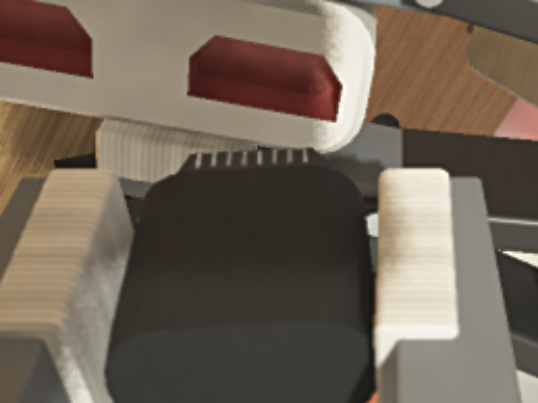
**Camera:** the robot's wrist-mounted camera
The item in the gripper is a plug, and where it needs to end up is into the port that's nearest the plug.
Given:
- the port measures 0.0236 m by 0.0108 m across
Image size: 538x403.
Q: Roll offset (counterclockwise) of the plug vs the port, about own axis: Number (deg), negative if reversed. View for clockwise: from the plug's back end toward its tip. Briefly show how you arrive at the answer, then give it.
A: Across its tip, its midline runs from (171, 187) to (340, 178)
Matched to the port, that would run from (170, 172) to (340, 192)
So it's rolled about 11° counterclockwise
Answer: 11
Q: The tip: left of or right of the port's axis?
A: Right
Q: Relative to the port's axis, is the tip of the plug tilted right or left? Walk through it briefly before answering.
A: Tip at (256, 182)
30 mm back along its center line: (248, 324)
If it were straight, that would be at (222, 323)
The difference has a component of 25.4 px right
At about 9.09 px/mm, that's 25.4 / 9.09 = 2.8 mm
Its back end leans asin(2.8 / 30) = 5° that way, so its tip points left
Answer: Left
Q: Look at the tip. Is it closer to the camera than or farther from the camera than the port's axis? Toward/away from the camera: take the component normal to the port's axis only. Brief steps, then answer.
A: Tip at (256, 182), port at (266, 78)
Gap along the axis ≈ 22.6 mm
Pushed straight in, it lands at (275, 107)
Its miss has a component of 26.0 px farther from the camera
Scale that way ≈ 5.84 px/mm
Offset = 26.0 / 5.84 = 4.5 mm
Answer: Farther
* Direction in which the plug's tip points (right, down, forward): [-0.09, -0.63, 0.77]
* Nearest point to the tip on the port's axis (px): (246, 150)
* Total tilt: 6 degrees
